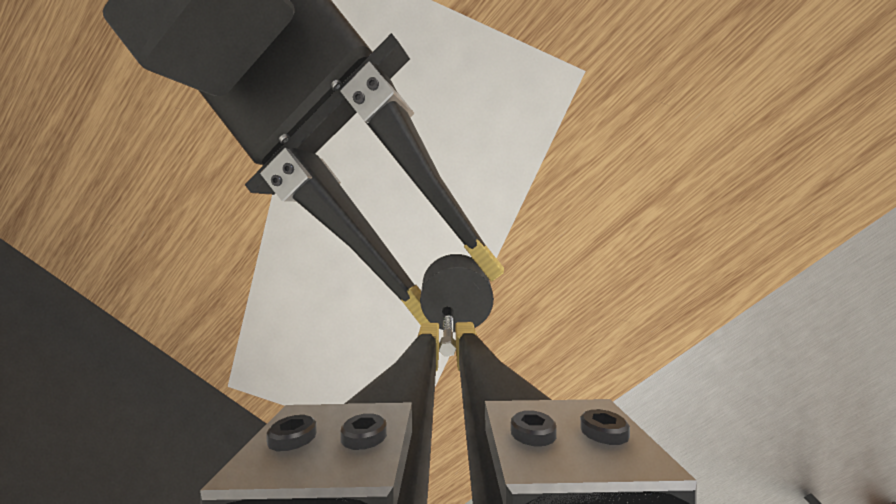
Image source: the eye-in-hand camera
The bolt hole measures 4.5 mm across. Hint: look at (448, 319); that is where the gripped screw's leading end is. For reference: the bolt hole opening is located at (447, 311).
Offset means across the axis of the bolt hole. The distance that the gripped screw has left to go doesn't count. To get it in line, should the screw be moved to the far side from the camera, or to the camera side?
To the camera side, 1.1 mm.

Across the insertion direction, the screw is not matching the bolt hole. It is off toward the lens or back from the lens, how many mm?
Back from the lens, 1.1 mm.

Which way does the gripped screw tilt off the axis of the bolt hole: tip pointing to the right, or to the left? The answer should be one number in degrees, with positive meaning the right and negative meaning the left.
2

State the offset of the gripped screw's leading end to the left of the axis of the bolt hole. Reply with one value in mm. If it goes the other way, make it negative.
-0.4

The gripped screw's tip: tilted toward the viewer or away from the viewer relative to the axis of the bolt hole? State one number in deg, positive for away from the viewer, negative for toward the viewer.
0
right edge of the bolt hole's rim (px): (452, 311)
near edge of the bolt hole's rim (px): (447, 307)
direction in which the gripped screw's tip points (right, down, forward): [0.02, -0.35, 0.94]
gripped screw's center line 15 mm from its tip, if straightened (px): (448, 340)
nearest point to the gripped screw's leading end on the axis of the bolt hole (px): (447, 317)
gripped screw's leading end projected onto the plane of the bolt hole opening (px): (448, 314)
